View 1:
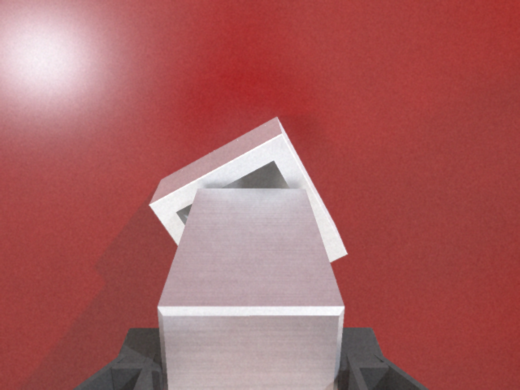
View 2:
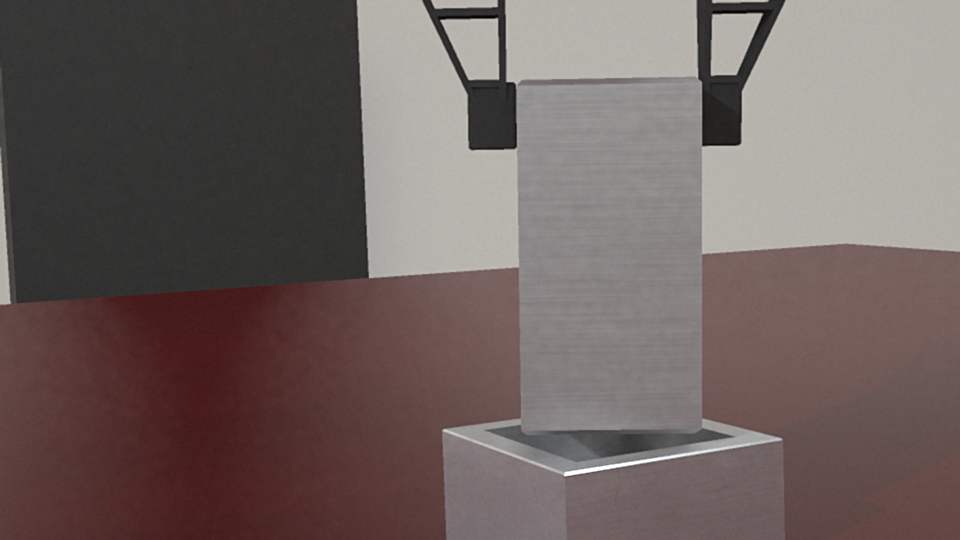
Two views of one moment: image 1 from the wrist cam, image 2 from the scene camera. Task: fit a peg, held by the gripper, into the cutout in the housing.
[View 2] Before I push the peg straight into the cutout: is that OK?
Not yet. Twist the peg 29 deg counterclockwise, as seen from its tail end. Then slide it straight in.
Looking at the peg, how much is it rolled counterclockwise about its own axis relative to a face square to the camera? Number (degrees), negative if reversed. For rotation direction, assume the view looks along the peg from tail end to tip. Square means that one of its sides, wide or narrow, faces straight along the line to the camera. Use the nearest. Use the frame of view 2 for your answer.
4
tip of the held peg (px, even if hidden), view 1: (251, 236)
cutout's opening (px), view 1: (251, 230)
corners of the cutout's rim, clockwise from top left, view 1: (175, 212), (273, 160), (323, 248), (231, 293)
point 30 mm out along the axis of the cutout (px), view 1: (253, 274)
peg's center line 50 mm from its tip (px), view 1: (251, 319)
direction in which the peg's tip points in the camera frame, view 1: [-0.02, -0.35, 0.94]
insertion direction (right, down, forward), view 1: [-0.03, -0.38, 0.93]
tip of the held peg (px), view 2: (605, 415)
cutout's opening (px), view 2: (606, 433)
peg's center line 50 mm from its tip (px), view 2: (603, 188)
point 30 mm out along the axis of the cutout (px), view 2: (602, 297)
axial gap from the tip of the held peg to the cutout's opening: 4.0 mm
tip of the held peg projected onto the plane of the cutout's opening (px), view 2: (606, 433)
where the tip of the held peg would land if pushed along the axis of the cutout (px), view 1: (251, 231)
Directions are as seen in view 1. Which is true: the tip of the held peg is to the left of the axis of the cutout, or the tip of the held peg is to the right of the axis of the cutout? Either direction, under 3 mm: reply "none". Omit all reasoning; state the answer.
none
